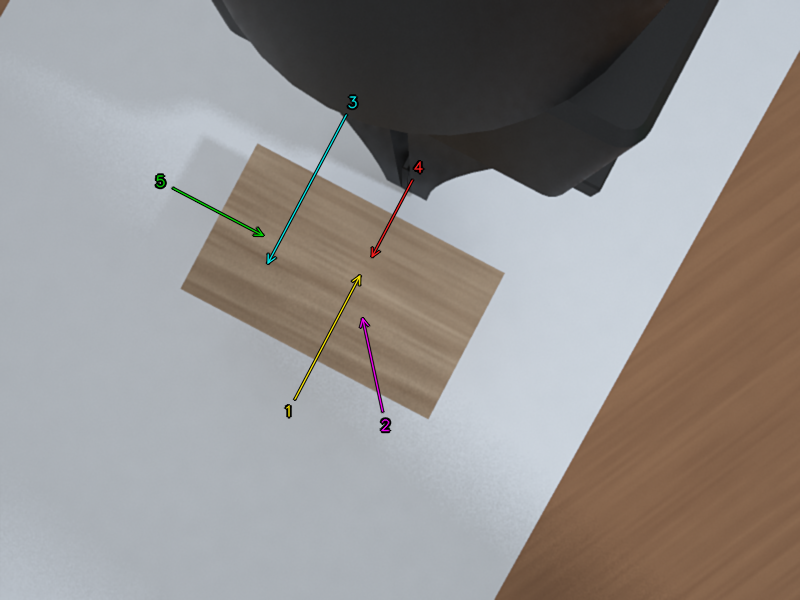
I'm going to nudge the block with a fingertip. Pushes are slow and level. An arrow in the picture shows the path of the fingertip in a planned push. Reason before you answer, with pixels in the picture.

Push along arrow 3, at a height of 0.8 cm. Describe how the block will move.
Center of mass: (351, 284)
Path: (346, 114) to (268, 263)
Looking along the push, its line passes 3.8 cm right of the center of mass.
Pushing on the right turns it counterclockwise.
Answer: It slides, and turns counterclockwise by about 40° (seen from above).
